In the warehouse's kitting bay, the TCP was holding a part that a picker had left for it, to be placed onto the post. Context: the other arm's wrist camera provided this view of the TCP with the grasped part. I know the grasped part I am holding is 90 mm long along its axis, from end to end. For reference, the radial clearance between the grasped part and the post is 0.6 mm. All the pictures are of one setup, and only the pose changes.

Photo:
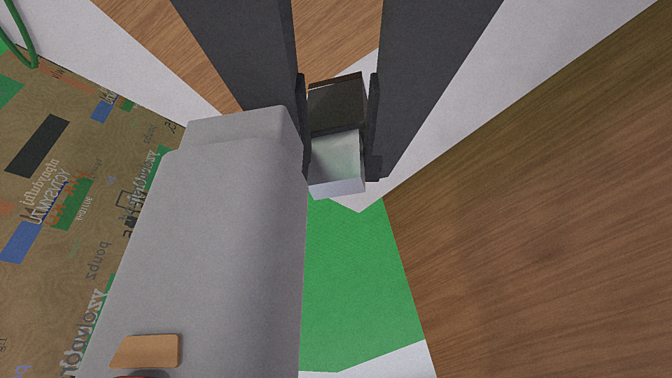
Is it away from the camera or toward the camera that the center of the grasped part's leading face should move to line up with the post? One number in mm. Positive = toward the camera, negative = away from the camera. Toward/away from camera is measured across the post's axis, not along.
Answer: -19.7
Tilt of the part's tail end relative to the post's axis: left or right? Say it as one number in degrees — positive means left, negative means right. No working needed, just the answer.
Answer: -2
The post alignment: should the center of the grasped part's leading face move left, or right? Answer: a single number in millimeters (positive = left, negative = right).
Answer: -28.9
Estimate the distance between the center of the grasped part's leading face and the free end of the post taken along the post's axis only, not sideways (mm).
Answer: 1.3 mm

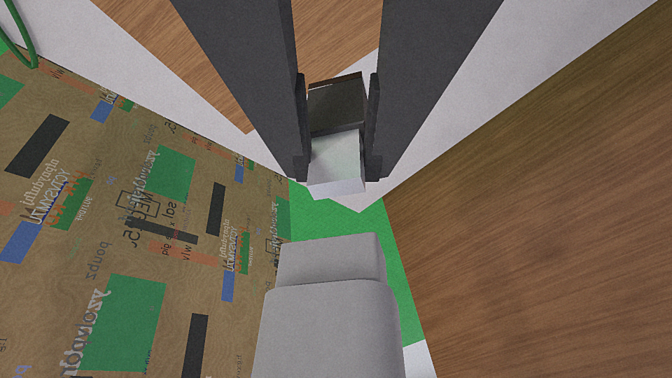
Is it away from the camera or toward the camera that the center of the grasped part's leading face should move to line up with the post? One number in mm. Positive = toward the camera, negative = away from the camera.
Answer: 0.0
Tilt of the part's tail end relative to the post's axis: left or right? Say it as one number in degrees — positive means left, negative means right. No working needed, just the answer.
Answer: 0
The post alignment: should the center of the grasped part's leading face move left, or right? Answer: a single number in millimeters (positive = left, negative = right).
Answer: 0.0
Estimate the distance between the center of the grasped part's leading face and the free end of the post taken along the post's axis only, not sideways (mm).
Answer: 23.8 mm

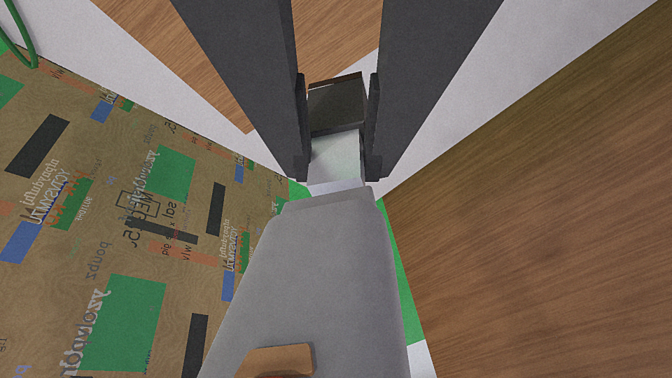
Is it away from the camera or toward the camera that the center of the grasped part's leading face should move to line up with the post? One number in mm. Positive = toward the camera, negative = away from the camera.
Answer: -2.1
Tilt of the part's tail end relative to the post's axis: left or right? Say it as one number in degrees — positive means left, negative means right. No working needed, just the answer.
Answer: 3
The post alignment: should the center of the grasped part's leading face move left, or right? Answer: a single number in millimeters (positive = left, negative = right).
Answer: -0.6
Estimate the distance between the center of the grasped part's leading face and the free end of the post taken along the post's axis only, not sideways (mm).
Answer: 12.8 mm

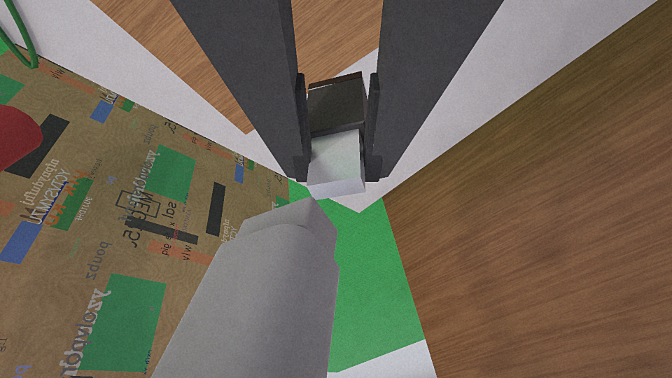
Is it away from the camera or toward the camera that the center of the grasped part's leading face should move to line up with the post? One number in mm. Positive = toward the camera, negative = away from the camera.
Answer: 5.5
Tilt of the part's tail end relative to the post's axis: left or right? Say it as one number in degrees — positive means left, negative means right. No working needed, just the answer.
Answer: 6
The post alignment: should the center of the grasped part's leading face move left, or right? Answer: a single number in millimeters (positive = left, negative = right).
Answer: -14.4
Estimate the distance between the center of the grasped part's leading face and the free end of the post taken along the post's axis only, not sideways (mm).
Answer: 12.6 mm

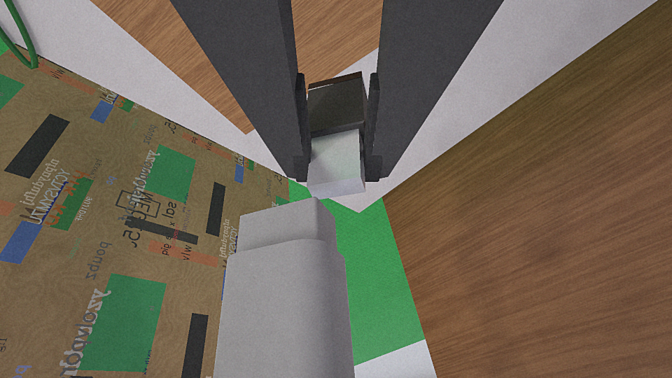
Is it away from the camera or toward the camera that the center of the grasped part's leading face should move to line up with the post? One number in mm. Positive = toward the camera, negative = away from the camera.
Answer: 5.8
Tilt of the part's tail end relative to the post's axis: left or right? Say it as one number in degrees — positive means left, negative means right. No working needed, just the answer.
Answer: -6
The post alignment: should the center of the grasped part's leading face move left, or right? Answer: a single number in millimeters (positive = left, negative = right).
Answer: -15.3
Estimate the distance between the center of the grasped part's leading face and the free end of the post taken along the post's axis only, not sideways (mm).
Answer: 8.9 mm

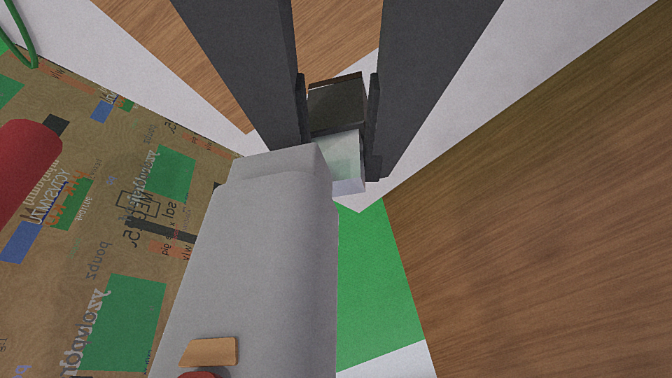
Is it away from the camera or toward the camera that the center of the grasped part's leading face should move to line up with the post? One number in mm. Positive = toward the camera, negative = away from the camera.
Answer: -8.3
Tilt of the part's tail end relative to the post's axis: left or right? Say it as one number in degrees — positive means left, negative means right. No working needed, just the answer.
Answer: 0
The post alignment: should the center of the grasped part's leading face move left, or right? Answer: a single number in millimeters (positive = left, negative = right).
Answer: -17.6
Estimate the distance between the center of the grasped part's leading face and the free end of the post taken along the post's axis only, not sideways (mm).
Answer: 0.7 mm

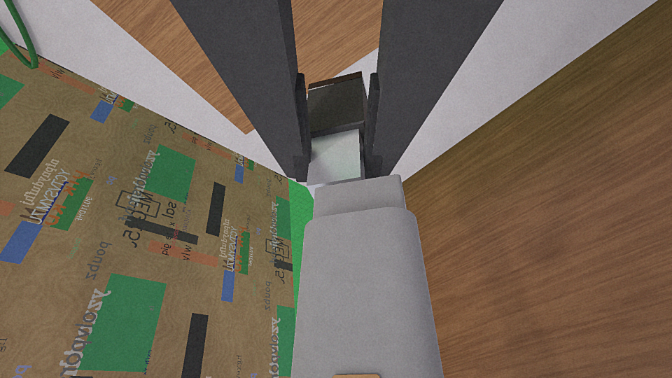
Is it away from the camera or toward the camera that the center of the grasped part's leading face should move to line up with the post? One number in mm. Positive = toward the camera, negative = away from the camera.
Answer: -0.8
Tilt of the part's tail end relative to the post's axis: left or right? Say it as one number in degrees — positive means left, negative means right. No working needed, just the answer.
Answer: 0
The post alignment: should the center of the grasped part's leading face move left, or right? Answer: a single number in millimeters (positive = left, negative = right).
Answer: 8.4
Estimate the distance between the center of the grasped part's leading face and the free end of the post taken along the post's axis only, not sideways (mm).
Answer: 3.8 mm
